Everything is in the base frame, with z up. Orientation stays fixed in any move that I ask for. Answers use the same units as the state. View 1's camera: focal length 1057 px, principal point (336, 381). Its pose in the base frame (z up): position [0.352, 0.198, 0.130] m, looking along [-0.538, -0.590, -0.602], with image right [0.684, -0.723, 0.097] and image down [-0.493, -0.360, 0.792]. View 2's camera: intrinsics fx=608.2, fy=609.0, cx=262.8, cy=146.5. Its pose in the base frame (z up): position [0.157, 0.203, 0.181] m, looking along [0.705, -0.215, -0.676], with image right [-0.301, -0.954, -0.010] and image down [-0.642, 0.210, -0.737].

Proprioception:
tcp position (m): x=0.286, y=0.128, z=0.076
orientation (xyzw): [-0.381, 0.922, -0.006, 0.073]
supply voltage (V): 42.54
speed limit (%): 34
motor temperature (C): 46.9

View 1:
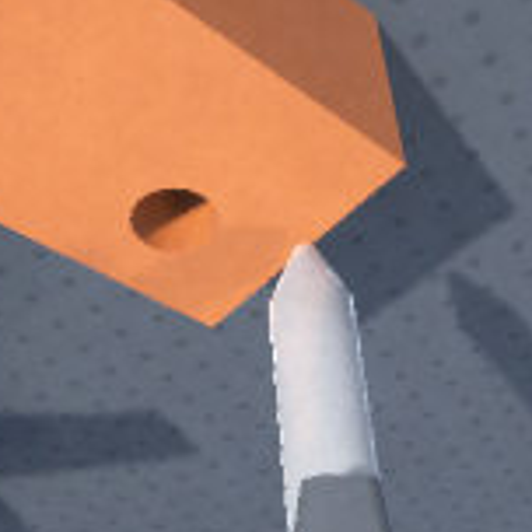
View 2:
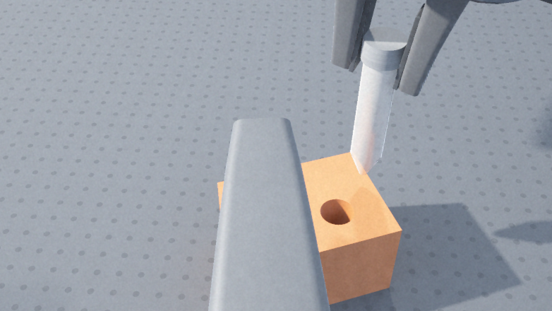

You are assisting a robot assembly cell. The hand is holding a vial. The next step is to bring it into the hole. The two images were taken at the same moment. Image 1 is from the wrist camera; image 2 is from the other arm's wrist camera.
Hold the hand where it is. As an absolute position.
x=0.286, y=0.128, z=0.076
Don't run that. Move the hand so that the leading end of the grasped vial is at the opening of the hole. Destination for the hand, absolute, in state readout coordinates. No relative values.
x=0.276, y=0.141, z=0.071
